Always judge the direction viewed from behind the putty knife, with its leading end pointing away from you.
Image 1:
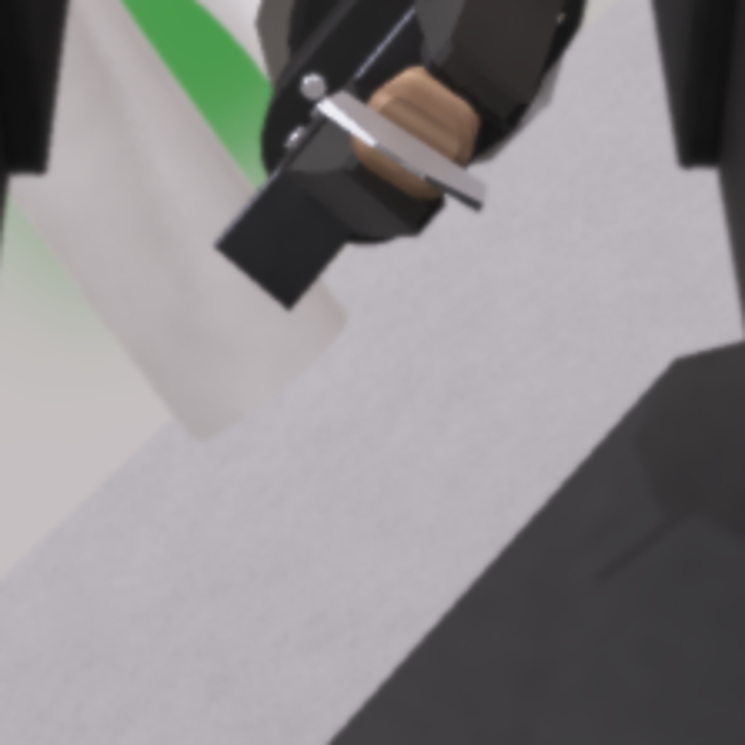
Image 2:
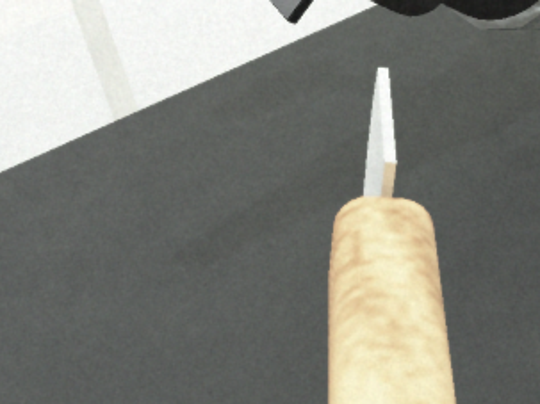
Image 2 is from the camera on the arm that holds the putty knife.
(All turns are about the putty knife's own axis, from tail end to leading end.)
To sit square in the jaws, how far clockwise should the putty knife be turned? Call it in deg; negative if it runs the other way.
-8
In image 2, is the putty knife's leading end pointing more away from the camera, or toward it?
Away
